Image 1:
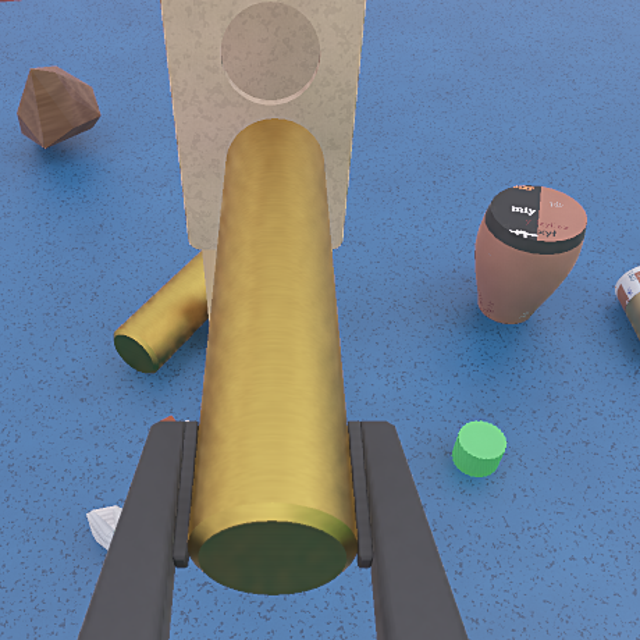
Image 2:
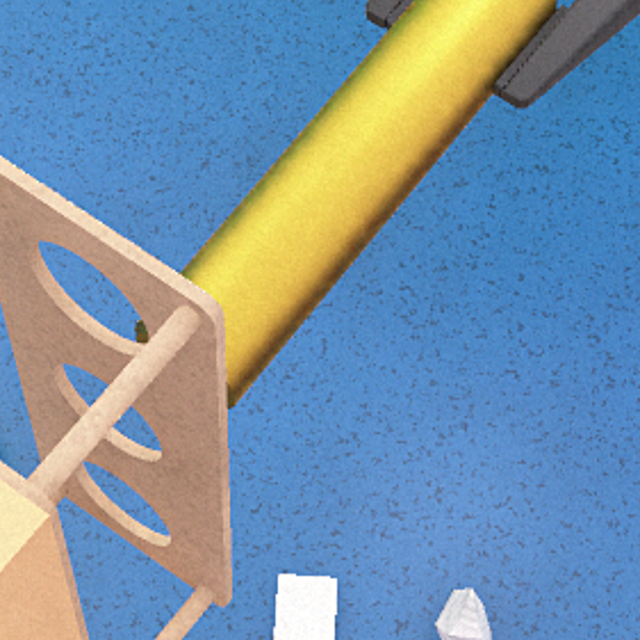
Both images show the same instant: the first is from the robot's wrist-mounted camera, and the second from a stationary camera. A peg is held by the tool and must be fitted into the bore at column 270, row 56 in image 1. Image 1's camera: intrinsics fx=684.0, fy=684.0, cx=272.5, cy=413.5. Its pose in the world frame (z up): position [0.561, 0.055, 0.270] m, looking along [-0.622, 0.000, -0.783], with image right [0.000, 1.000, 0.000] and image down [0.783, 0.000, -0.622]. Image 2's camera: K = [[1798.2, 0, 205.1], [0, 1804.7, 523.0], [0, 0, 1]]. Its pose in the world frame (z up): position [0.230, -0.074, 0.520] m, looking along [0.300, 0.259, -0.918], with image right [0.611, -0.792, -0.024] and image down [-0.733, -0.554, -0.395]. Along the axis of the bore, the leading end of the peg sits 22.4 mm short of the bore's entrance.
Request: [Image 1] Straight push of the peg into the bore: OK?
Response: No. Tilt the peg's back end 2.9° away from the camera, pivoting on its leading end. Shift the peg 1.4 mm left and 21.1 mm toward the camera. Then slide it straight in.
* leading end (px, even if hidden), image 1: (275, 163)
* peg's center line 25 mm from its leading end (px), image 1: (274, 209)
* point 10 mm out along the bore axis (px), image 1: (270, 72)
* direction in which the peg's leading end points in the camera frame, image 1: [0.01, -0.75, 0.66]
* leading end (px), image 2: (179, 372)
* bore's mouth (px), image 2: (116, 403)
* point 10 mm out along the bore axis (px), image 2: (145, 369)
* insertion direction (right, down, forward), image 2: [-0.61, 0.73, -0.30]
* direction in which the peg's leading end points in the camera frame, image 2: [-0.61, 0.75, -0.25]
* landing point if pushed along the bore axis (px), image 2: (118, 442)
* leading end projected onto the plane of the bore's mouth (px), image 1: (274, 124)

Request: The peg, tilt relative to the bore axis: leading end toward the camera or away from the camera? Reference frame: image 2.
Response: away

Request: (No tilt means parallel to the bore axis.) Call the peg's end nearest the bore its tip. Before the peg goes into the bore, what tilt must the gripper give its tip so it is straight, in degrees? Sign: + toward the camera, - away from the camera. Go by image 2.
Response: +2.9°
